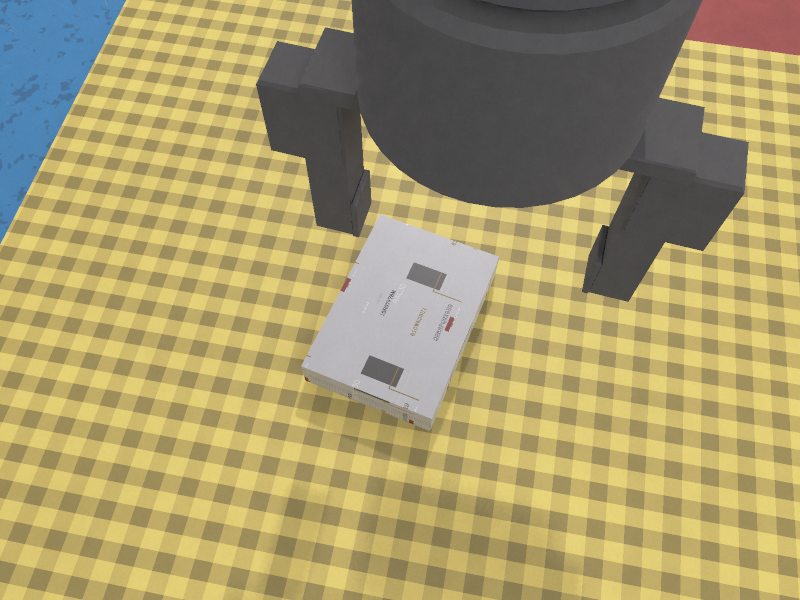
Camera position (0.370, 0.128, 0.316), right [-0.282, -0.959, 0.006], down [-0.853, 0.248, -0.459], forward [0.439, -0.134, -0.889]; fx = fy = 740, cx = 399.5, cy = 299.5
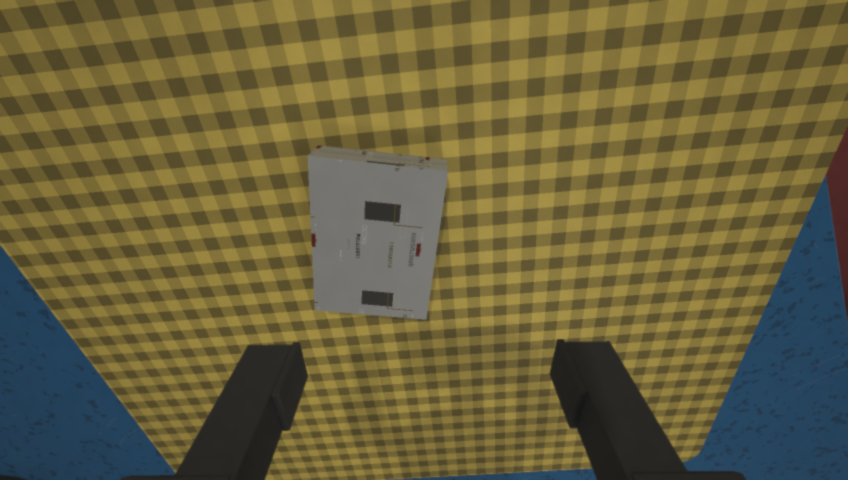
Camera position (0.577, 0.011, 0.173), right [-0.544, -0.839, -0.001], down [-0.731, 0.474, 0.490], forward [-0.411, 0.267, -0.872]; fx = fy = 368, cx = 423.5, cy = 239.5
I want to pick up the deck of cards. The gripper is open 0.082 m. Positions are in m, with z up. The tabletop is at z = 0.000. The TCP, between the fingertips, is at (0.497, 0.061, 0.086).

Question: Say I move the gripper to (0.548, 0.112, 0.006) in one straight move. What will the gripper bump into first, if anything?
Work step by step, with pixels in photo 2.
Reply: Path of the gripper's tip: (428, 357) to (286, 214)
Height above the table: 0.086 m to 0.006 m
After 0.093 m, a finger hits the deck of cards at (415, 214).
Answer: The deck of cards
